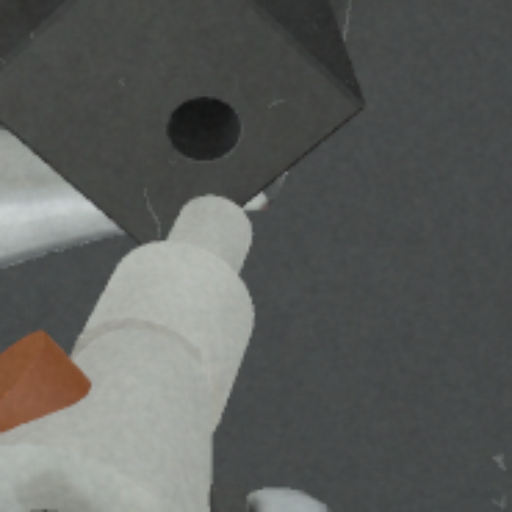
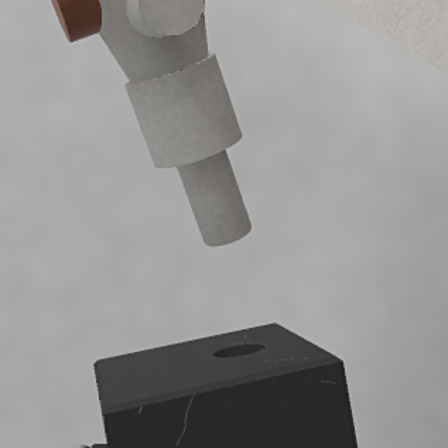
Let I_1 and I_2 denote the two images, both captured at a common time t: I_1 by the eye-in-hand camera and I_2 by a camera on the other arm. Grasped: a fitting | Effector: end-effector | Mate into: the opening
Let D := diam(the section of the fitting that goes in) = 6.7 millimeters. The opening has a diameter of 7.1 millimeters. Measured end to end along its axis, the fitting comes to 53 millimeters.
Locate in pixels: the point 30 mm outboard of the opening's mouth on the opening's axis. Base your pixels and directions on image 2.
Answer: (201, 127)
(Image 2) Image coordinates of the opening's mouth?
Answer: (239, 349)
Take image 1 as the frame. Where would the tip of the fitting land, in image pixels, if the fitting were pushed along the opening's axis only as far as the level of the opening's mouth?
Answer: (204, 142)
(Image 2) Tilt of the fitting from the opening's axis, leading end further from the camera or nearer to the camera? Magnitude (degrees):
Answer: further, 15 deg
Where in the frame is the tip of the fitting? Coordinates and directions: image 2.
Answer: (228, 235)
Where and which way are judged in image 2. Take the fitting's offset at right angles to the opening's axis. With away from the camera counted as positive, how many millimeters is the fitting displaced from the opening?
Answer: -0.7 mm
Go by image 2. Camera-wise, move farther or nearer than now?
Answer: Farther
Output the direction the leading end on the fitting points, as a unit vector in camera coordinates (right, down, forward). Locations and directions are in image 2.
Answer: [0.32, 0.91, 0.25]
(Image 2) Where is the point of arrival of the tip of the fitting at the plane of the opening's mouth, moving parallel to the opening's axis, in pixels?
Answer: (247, 349)
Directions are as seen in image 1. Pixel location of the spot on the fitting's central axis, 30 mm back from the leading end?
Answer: (118, 445)
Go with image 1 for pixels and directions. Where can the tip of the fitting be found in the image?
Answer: (215, 227)
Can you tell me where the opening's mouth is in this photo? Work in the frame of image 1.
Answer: (204, 130)
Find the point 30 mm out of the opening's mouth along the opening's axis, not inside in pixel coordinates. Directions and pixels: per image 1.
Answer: (229, 314)
